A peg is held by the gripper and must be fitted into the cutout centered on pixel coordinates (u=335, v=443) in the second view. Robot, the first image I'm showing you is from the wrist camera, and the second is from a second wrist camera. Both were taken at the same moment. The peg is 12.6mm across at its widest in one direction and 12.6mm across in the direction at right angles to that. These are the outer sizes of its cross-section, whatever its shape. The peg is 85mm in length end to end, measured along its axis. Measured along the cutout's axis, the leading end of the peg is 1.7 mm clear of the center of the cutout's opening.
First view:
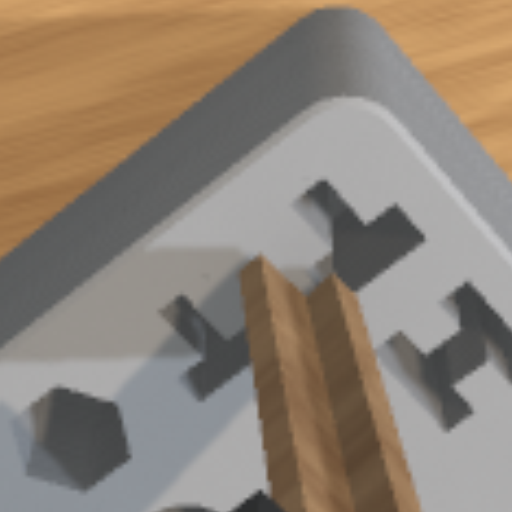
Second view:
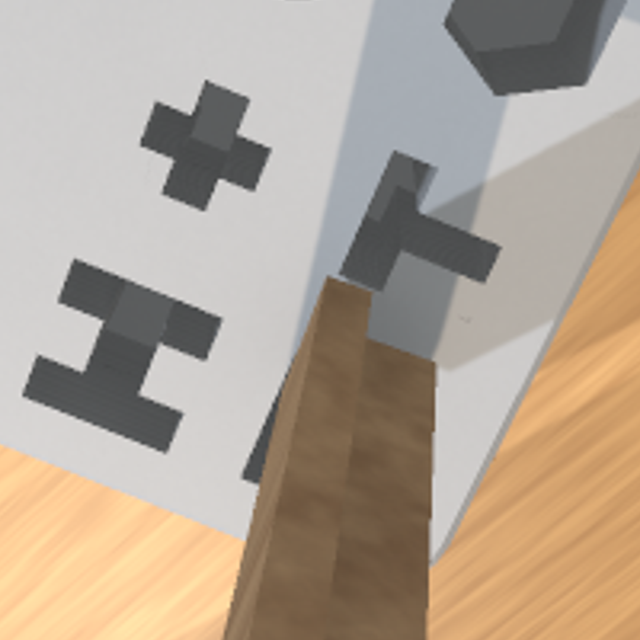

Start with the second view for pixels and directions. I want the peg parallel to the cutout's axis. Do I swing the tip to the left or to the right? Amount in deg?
3° left

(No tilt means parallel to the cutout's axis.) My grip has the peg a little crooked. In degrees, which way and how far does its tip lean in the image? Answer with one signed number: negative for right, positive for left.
-3°

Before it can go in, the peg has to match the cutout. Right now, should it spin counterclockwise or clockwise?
clockwise

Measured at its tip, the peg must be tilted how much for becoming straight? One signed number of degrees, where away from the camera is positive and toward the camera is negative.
+5°

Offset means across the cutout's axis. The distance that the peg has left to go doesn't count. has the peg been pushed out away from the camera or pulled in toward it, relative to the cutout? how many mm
pulled in toward the camera, 10 mm
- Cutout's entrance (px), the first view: (344,232)
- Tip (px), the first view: (284,294)
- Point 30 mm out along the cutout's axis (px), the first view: (354,354)
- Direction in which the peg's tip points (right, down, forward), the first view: [-0.12, -0.35, 0.93]
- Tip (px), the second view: (367,353)
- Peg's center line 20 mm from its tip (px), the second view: (354,452)
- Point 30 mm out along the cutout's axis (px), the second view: (327,590)
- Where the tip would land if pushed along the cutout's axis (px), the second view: (367,347)
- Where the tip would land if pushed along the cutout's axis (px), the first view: (284,288)

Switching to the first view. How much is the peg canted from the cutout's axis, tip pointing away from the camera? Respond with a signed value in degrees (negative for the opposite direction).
2

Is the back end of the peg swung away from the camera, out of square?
No
